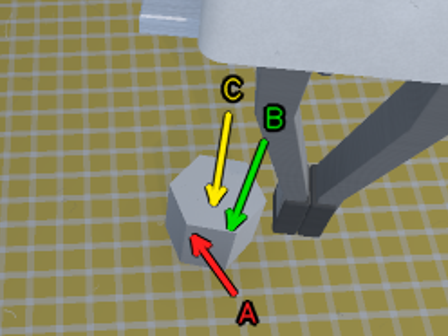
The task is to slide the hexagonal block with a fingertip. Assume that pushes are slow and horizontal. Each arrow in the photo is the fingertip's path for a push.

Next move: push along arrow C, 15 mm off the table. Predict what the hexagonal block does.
It slides along with almost no turn.
